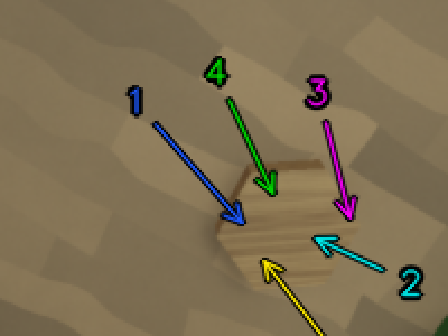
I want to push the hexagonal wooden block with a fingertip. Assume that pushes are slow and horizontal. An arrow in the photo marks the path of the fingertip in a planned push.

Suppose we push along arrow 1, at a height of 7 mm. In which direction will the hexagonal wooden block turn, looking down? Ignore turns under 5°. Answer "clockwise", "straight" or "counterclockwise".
counterclockwise
